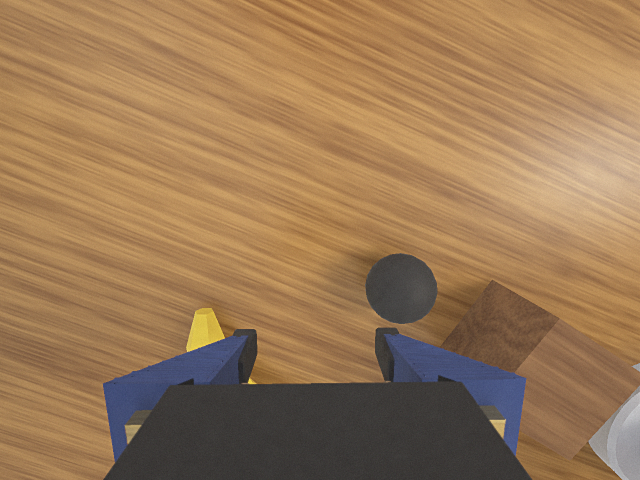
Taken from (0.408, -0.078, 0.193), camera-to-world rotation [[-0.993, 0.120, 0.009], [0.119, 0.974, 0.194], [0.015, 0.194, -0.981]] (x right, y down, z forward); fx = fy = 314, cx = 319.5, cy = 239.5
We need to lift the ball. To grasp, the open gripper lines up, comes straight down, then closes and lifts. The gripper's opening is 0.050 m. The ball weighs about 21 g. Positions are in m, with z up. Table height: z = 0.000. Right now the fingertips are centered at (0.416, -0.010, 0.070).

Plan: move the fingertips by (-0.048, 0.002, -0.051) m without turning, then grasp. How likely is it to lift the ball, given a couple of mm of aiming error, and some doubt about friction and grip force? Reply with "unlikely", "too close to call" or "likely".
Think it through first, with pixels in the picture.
Open fingertips: (355, 291) and (440, 290)
Their height above the table: 0.020 m
Way in: clear.
The fingers overlap it by 0.020 m from their tips.
Width at the pads: 0.040 m
Once gripped, the pads press on it head-on.
Weight: about 21 g
Center of mass: (400, 288), 0.002 m horizontally from the middle of where it's gripped
The pads can hold that.
Answer: likely

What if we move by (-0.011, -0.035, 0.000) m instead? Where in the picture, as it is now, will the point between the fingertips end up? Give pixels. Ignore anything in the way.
(333, 259)

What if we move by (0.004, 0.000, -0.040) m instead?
(309, 305)

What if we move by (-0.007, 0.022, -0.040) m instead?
(332, 338)
